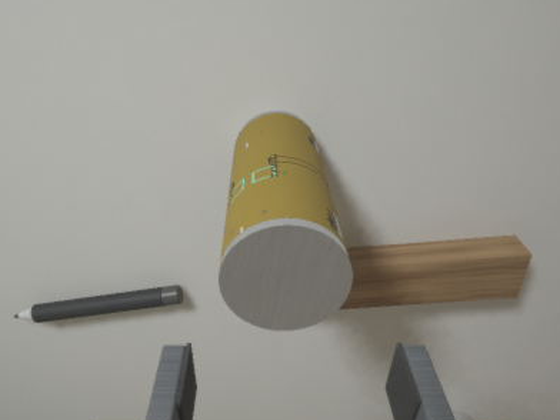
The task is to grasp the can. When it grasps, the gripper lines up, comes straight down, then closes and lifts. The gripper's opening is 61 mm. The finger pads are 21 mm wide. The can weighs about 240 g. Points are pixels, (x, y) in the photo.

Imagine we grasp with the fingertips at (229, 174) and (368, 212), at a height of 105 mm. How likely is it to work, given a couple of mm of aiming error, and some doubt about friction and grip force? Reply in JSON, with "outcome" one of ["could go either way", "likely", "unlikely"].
{"outcome": "could go either way"}
